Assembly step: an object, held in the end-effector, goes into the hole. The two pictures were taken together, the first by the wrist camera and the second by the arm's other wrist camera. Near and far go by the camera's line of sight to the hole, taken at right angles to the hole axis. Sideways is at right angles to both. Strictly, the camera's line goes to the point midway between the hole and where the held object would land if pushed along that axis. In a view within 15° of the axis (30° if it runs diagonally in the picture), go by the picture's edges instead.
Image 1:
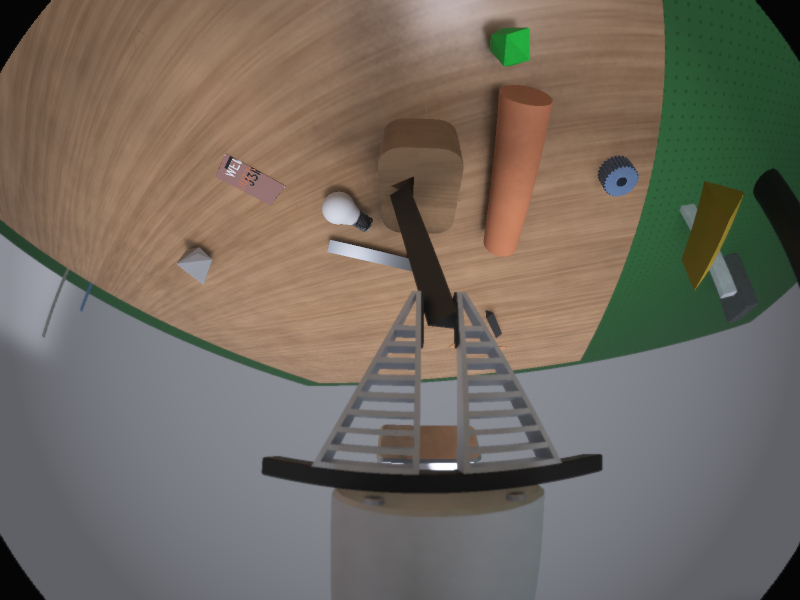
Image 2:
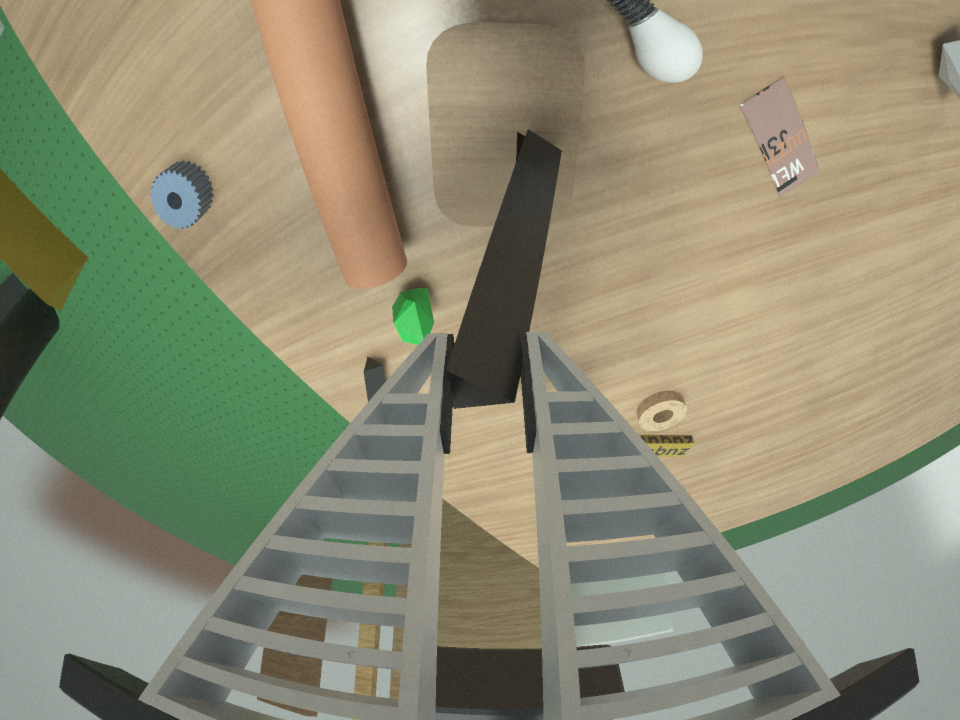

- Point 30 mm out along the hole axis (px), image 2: [544, 193]
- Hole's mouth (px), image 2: [530, 154]
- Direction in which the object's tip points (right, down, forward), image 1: [-0.19, -0.79, 0.58]
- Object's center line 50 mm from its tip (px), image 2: [508, 260]
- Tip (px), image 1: [402, 193]
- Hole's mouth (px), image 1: [406, 186]
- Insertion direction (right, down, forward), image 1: [0.03, -0.90, 0.44]

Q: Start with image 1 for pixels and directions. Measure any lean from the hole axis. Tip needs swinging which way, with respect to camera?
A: Toward the camera.

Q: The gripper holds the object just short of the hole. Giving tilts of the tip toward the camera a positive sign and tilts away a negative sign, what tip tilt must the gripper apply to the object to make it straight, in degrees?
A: +10°
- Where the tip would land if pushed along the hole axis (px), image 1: [402, 190]
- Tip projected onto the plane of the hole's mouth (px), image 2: [537, 145]
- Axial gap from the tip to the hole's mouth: 2.8 mm

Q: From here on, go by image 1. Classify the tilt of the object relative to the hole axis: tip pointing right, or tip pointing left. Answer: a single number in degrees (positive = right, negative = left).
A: -13

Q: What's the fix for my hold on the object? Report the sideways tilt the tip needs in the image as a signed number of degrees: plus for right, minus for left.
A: 13°

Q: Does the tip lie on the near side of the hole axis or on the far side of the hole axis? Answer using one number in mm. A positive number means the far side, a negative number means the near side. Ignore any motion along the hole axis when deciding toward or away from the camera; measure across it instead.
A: 3.0
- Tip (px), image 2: [538, 147]
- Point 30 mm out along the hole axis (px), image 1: [404, 228]
